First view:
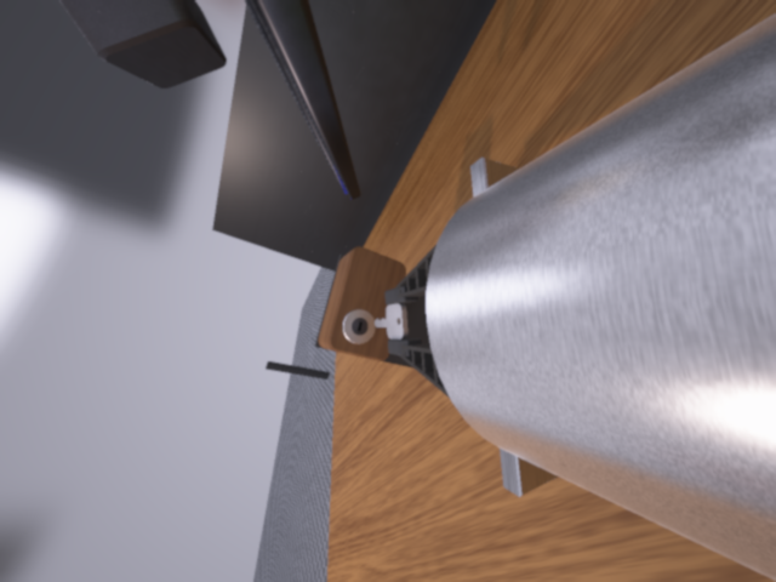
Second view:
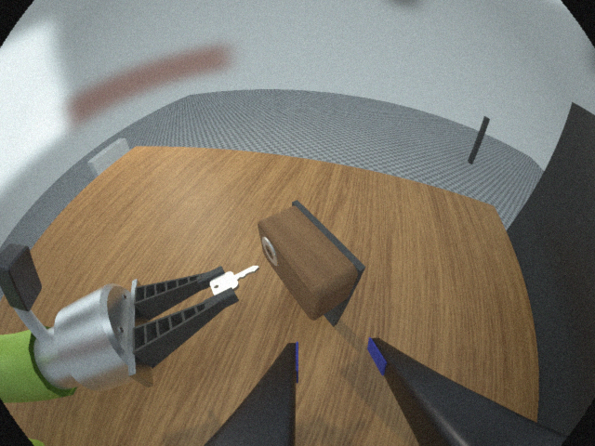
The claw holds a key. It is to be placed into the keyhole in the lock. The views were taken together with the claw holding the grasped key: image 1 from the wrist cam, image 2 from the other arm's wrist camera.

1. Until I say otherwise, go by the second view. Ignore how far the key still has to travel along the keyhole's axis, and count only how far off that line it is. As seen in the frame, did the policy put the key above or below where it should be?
Below

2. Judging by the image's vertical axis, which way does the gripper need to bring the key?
Up

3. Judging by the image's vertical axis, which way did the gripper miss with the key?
Down

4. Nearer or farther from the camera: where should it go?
nearer
